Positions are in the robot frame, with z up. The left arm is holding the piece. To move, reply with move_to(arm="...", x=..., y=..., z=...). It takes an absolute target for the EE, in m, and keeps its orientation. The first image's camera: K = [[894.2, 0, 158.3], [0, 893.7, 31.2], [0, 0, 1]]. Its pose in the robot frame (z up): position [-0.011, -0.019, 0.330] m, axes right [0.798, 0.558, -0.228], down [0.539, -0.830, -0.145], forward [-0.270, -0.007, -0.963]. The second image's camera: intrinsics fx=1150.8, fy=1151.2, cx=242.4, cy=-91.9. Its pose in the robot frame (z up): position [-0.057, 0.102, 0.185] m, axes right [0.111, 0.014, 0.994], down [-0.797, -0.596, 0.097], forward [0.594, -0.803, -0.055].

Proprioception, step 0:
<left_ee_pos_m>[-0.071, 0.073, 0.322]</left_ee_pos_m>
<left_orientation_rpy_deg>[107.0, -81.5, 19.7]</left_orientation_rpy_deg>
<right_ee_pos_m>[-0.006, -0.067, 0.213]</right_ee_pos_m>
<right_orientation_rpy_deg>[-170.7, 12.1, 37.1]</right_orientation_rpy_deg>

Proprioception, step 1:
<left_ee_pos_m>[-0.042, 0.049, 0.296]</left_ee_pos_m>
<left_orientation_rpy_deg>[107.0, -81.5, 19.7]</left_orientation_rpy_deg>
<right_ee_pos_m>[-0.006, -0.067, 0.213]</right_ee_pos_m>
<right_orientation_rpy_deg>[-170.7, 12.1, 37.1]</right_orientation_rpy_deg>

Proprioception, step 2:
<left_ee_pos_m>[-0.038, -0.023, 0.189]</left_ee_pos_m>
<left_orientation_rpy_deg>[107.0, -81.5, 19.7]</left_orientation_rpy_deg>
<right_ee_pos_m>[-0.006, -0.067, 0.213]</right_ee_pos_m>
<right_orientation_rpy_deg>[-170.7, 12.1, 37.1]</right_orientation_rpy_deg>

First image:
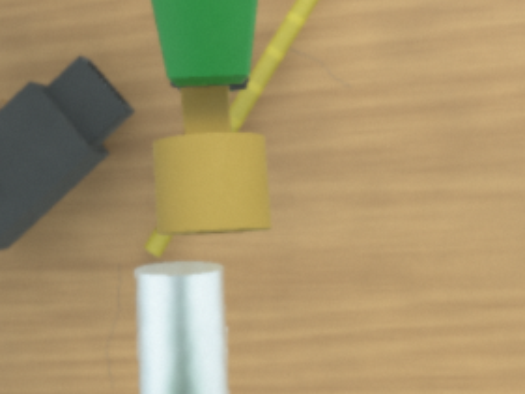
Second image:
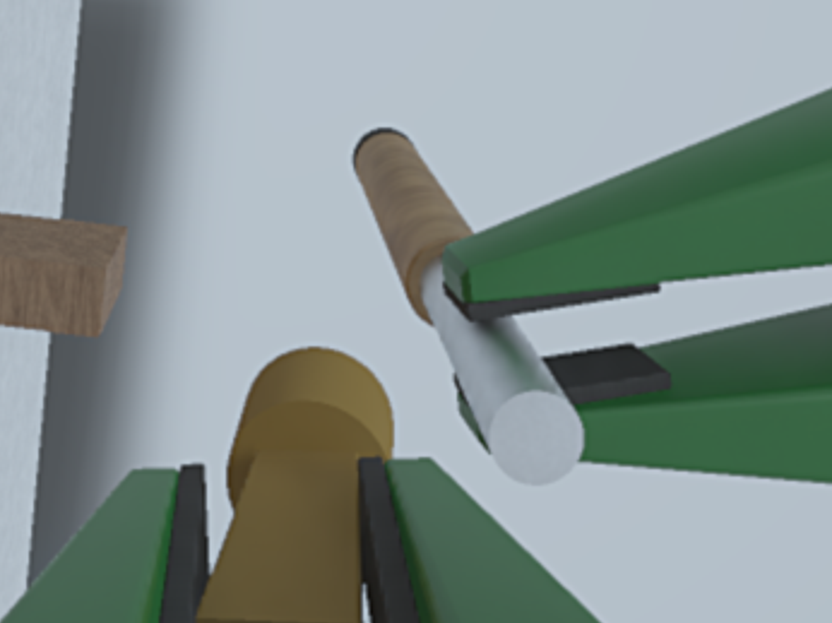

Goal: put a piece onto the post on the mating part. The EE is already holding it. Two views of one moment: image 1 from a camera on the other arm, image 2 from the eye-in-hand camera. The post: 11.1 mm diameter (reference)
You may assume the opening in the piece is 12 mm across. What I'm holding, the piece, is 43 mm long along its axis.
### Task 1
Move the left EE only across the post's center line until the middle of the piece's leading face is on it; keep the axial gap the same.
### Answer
move_to(arm="left", x=-0.037, y=-0.024, z=0.215)
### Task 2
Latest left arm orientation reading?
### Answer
[107.0, -81.5, 19.7]
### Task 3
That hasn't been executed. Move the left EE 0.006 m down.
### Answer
move_to(arm="left", x=-0.038, y=-0.023, z=0.183)
